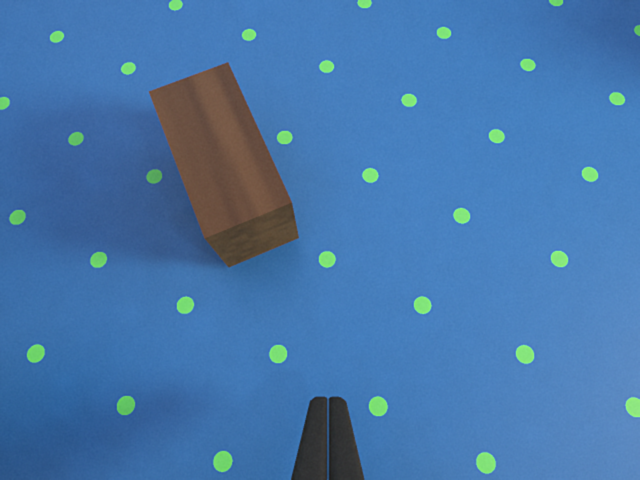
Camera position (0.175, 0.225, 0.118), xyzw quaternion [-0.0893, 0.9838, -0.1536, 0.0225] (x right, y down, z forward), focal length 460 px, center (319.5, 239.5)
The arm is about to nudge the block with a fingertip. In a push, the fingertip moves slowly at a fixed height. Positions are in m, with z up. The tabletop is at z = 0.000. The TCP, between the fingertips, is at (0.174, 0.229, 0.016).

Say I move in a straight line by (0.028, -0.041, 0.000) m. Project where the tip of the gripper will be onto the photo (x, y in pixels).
(242, 203)

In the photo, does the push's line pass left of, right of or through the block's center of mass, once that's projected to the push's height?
Through it

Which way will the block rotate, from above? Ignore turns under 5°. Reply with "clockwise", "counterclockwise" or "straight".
straight

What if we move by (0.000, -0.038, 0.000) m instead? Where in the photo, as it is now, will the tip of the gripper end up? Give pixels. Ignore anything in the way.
(357, 233)
